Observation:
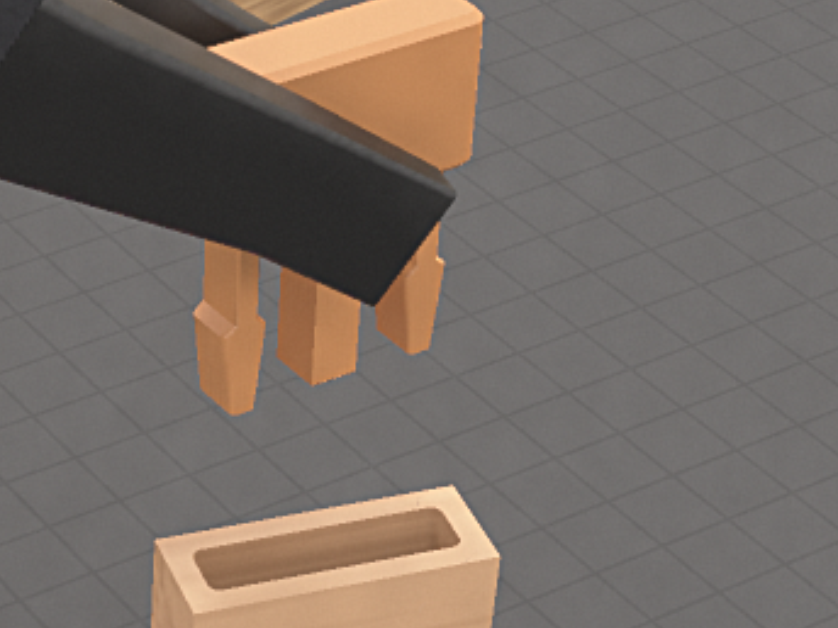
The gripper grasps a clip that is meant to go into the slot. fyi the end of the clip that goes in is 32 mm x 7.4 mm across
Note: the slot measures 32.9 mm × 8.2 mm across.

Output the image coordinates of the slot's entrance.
[326, 548]
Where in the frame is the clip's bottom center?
[315, 367]
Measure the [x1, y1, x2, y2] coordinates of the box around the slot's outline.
[189, 505, 464, 592]
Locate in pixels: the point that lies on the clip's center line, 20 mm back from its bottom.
[324, 223]
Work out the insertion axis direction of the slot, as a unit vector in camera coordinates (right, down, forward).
[0.00, 0.77, 0.64]
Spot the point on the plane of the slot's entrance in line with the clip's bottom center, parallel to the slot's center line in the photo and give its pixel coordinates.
[304, 511]
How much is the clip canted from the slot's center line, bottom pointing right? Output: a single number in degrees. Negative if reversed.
1
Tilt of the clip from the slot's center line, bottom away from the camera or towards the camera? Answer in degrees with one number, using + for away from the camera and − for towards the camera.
-2
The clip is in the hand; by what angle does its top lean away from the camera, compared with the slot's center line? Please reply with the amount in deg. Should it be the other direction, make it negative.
2
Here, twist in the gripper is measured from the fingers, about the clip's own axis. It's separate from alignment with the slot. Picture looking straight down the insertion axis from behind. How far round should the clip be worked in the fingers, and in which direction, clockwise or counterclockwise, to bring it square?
14° clockwise
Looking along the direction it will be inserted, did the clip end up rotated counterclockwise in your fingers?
Yes
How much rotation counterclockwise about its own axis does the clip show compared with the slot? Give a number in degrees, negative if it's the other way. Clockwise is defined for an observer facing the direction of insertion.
14
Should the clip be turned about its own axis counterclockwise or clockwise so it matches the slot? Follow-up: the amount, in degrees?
14° clockwise
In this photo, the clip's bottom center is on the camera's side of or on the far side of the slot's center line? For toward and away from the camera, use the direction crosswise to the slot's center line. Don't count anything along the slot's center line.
far side
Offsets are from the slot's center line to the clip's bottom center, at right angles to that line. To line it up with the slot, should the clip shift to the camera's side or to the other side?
the camera's side
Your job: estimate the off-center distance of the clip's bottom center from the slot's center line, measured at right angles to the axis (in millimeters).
8
